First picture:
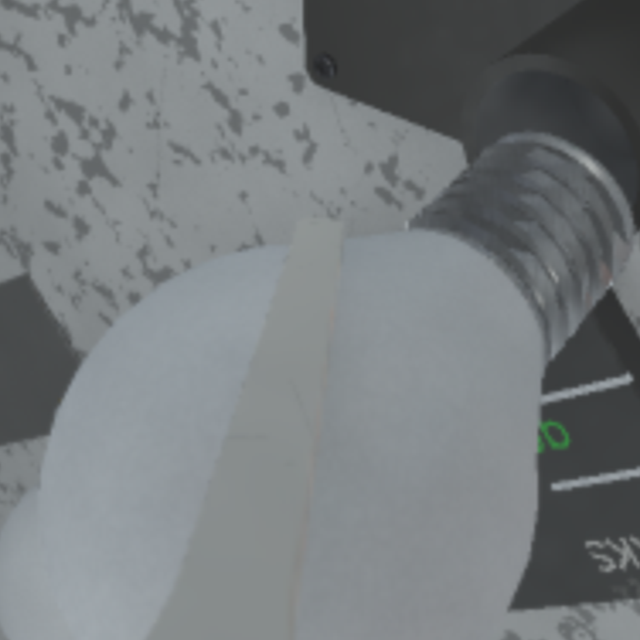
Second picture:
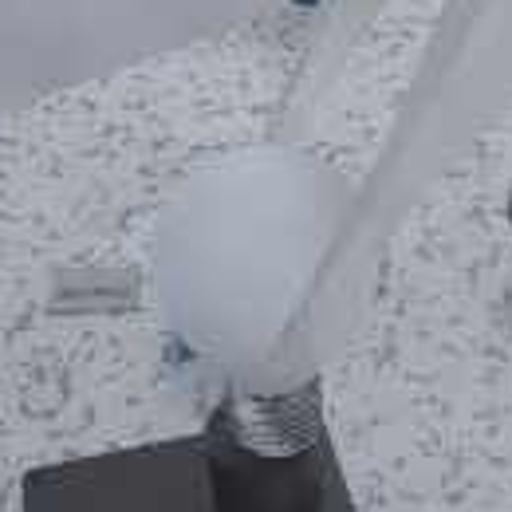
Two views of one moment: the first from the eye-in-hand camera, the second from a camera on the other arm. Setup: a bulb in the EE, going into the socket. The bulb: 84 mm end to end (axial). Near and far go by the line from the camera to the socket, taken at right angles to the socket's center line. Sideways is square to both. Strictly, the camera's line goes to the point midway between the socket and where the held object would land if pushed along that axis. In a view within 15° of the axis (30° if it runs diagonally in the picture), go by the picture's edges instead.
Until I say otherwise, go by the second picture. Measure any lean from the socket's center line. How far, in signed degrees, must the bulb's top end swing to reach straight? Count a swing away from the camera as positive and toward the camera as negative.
+4.5°

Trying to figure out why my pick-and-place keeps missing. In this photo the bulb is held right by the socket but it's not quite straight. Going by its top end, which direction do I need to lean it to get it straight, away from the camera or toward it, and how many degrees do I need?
Away from the camera, 4.5°

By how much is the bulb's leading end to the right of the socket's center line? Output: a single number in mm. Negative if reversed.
4

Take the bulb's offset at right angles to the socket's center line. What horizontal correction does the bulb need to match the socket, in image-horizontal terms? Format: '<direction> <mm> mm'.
left 4 mm

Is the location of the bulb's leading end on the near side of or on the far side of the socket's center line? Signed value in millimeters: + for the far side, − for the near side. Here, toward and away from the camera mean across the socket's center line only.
-3

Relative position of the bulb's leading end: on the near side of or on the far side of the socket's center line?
near side

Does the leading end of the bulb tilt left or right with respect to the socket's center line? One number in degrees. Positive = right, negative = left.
-1.5

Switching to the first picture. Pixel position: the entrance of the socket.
[553, 157]

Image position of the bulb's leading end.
[556, 207]

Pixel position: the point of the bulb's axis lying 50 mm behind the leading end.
[338, 441]

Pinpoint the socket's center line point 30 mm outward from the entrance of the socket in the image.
[432, 261]

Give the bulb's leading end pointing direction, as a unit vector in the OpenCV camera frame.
[0.51, -0.49, 0.70]

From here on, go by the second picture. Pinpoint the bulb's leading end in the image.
[275, 421]

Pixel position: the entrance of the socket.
[260, 428]

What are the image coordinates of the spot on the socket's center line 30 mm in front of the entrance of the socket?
[250, 347]

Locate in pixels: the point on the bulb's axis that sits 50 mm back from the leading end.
[267, 287]

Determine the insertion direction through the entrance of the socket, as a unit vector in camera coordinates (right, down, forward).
[0.04, 0.71, 0.70]

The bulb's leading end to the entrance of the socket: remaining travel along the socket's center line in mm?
5 mm

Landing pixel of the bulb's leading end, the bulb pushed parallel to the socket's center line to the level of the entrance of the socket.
[277, 435]

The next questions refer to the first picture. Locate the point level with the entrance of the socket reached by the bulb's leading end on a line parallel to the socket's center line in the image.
[575, 190]

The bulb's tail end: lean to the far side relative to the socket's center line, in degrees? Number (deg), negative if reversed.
3.3
